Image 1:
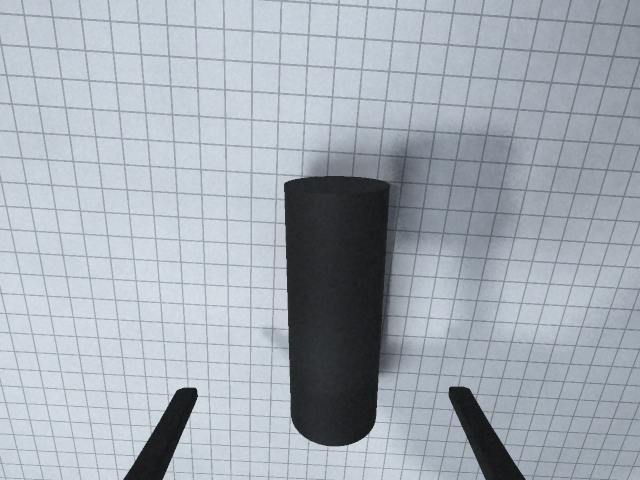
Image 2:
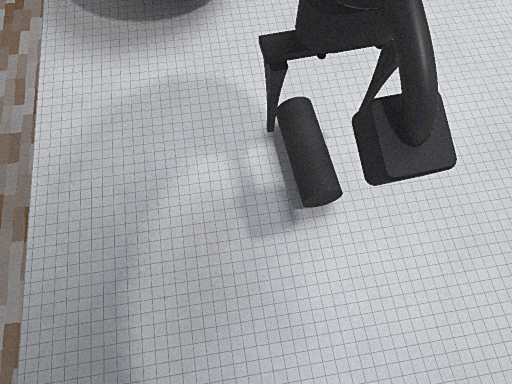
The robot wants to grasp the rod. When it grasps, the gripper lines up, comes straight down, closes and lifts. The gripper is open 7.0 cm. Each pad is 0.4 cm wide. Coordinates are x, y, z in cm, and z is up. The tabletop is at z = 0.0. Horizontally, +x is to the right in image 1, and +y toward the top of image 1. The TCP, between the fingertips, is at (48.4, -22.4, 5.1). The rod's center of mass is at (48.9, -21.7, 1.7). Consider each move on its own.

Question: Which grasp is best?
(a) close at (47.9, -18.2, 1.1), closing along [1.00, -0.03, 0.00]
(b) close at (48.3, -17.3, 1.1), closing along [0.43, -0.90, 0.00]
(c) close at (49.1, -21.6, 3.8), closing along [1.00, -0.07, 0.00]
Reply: (a)
